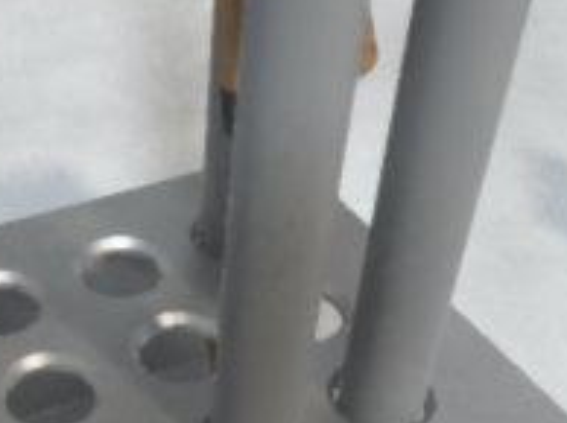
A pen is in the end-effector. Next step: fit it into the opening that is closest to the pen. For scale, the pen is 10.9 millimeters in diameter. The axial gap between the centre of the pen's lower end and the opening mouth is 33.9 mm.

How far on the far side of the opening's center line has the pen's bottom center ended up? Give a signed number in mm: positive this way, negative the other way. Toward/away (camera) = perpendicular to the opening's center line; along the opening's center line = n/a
-0.1

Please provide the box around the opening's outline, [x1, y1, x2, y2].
[138, 318, 224, 377]

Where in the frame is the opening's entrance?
[181, 346]

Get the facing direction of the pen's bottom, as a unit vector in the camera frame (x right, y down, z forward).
[-0.05, 0.72, 0.69]

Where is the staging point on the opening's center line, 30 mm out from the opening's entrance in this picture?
[191, 159]

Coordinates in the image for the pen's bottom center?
[228, 132]

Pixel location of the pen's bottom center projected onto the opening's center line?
[192, 130]

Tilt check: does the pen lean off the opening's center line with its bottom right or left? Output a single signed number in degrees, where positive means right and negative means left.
-2

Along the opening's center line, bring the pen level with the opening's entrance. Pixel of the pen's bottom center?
[212, 349]

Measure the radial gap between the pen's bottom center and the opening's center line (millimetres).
4.1
